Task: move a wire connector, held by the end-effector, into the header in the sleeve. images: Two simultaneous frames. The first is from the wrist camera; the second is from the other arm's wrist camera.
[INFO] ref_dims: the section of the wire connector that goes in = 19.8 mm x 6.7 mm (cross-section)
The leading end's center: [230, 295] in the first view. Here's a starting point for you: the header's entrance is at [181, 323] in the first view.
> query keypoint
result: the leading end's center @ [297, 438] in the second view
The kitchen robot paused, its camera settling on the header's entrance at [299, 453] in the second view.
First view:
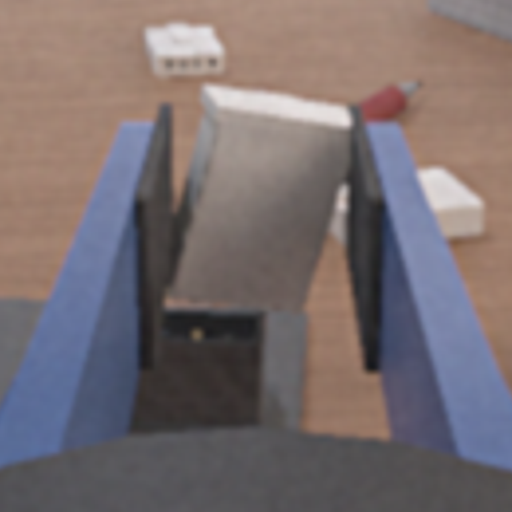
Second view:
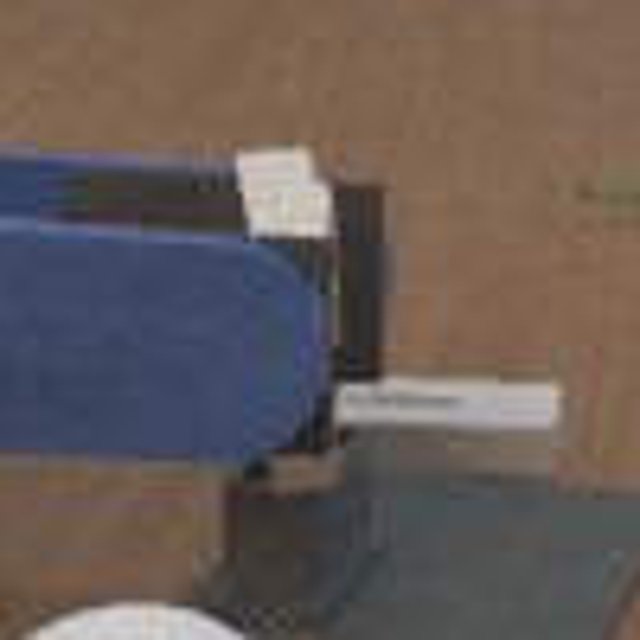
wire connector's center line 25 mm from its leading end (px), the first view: [280, 128]
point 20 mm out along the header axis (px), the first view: [179, 186]
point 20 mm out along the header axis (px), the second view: [300, 270]
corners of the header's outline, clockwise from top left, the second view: [236, 478], [294, 423], [358, 429], [305, 484]
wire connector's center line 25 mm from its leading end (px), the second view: [283, 225]
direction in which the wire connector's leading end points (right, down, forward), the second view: [0.02, 0.84, 0.54]
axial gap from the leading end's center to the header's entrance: 3.7 mm
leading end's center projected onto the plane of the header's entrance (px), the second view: [297, 472]
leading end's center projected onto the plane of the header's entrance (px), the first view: [231, 319]
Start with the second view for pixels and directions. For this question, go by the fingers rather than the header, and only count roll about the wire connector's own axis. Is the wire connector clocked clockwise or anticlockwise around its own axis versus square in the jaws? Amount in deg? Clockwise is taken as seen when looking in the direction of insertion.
anticlockwise, 18 deg
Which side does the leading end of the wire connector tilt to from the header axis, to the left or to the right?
right
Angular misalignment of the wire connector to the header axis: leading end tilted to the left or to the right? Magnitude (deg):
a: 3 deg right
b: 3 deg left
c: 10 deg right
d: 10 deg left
a
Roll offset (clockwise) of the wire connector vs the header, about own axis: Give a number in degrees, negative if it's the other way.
-22
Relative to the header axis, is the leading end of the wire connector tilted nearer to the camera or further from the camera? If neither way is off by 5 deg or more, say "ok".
further
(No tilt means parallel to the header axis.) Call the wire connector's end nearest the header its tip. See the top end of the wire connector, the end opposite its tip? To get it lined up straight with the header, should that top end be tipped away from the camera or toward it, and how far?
Away from the camera, 15 degrees.
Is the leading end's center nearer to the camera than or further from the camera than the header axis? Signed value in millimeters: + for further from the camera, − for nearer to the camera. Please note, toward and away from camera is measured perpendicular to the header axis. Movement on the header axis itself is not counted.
-6.9
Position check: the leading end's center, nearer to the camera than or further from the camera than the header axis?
nearer
